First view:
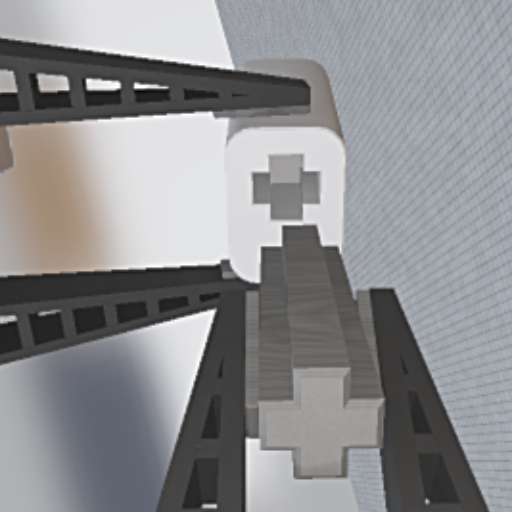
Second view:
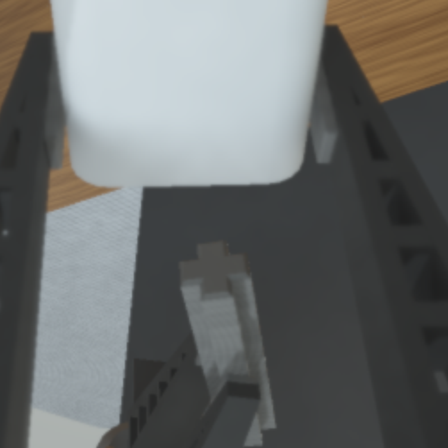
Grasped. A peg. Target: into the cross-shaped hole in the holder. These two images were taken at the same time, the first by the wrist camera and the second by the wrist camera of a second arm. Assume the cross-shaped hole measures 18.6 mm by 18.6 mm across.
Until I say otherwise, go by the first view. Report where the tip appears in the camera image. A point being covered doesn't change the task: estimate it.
[299, 261]

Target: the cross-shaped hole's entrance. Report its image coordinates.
[286, 188]

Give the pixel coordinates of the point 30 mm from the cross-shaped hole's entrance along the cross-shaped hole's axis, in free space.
[289, 235]

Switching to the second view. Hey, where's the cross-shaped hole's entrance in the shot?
[214, 127]

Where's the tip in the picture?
[213, 267]

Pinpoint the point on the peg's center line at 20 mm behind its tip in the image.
[223, 313]

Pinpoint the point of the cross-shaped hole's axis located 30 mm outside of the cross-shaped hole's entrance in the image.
[209, 225]

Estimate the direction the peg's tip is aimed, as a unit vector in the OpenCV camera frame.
[-0.19, -0.75, -0.64]

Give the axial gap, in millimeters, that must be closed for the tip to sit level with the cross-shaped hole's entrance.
47.6 mm

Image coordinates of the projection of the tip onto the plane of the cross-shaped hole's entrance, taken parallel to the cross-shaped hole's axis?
[221, 121]

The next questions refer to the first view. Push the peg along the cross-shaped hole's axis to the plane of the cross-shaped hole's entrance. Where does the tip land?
[293, 182]

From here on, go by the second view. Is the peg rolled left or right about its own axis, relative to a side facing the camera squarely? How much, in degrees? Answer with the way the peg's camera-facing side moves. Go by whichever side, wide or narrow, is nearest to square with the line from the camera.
Left, 5.6°

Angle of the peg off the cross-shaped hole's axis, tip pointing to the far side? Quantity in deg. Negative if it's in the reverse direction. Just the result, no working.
-1.3

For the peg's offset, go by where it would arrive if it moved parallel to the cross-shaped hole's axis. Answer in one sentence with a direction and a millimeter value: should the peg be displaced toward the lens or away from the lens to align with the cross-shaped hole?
It should be displaced 1.8 mm toward the lens.

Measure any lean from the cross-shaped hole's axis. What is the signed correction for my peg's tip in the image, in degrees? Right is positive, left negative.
9.6°

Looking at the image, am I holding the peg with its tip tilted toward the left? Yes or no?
Yes

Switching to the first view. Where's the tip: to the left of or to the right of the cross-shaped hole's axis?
Right

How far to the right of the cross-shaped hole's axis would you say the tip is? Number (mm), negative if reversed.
+1.8
